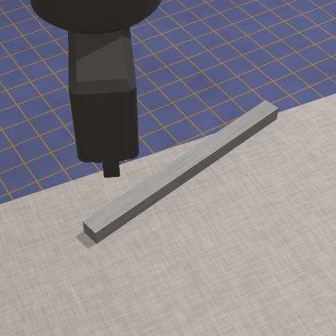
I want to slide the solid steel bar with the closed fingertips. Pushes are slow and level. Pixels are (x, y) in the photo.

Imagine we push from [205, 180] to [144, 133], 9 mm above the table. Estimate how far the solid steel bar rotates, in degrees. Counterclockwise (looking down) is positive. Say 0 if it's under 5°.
-28
